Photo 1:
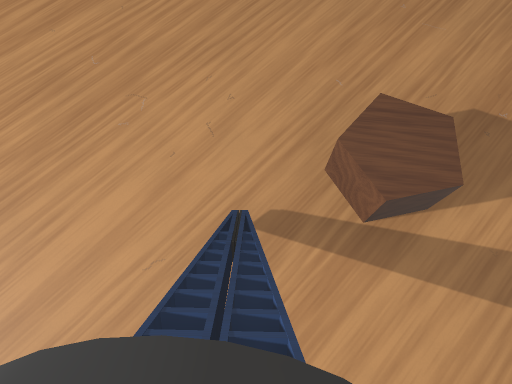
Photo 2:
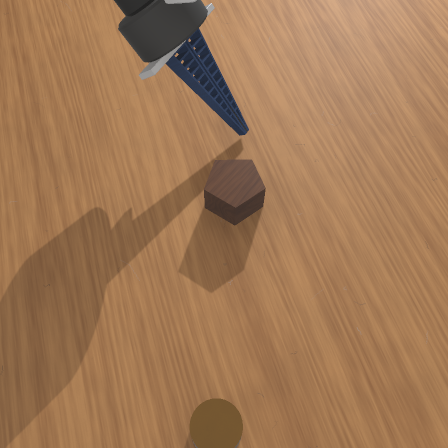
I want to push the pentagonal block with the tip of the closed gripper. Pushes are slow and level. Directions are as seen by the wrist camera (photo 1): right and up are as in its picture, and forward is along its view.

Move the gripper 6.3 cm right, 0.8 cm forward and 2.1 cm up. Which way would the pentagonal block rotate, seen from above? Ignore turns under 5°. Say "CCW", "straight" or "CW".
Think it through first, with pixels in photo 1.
The push goes from (240, 218) to (360, 178).
In photo 1, it goes mostly right.
The center of mass is at (390, 161). Projected to the push's height, it's at (383, 169).
The push's line passes through the center of mass.
Pushing right, through the center of mass, slides it with almost no turn.
Answer: straight

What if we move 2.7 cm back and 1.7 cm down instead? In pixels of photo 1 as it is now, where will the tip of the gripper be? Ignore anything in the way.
(236, 264)
